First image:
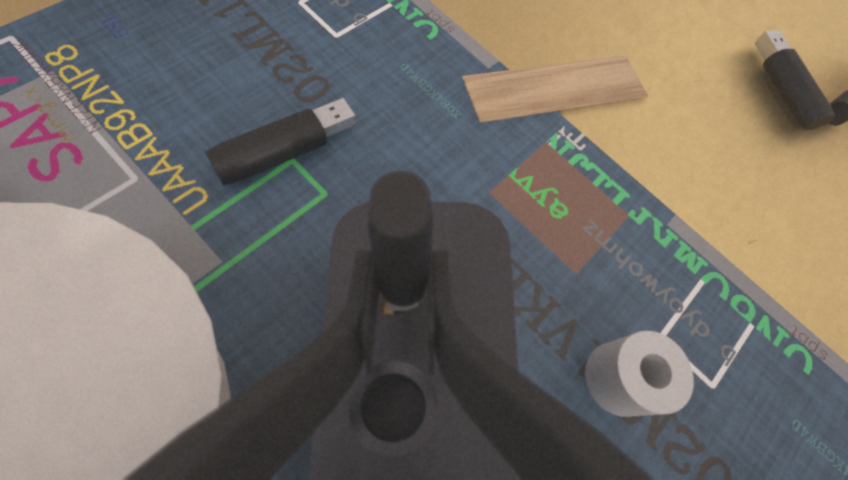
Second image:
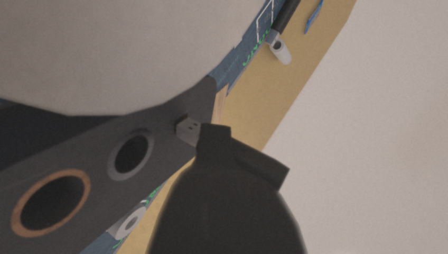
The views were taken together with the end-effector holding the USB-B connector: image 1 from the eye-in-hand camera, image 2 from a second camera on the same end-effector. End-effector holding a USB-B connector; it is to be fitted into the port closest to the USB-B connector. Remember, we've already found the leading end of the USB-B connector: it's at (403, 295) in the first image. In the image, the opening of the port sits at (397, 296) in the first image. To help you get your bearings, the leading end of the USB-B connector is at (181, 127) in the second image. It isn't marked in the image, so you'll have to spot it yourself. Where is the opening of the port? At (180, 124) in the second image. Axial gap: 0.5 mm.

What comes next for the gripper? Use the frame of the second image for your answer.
Move the USB-B connector 1.1 mm up in the image and 1.3 mm towards the camera. Then slide it straight in.
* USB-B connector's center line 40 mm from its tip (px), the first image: (400, 224)
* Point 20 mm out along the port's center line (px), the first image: (393, 270)
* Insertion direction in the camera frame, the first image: [-0.01, 0.38, 0.92]
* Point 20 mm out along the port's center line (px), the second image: (219, 144)
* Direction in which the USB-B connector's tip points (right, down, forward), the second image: [-0.85, -0.42, 0.32]
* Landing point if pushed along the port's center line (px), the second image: (180, 127)
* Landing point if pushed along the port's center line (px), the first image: (403, 295)
